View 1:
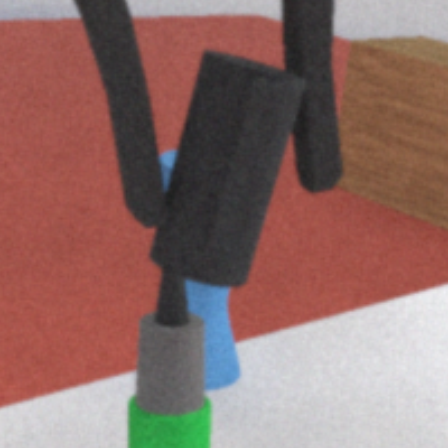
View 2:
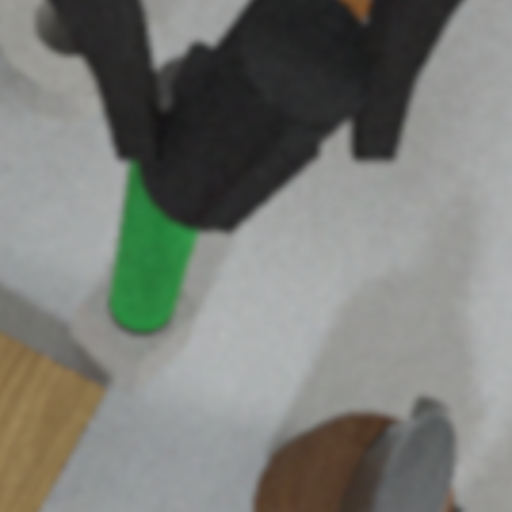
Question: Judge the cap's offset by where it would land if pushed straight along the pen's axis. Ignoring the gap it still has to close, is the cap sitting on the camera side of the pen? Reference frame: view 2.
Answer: Yes

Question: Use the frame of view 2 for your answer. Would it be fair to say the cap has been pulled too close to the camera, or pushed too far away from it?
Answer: pulled

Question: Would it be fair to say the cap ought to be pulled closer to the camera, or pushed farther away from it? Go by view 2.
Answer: pushed

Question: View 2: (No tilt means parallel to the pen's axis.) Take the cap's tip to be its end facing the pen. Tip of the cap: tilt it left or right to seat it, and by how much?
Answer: Right by 14°
